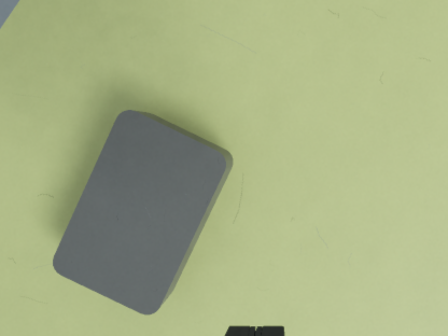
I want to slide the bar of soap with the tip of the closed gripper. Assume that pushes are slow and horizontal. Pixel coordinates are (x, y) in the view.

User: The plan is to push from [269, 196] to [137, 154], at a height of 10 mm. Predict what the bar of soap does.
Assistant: It slides, and turns counterclockwise by about 50° (seen from above).
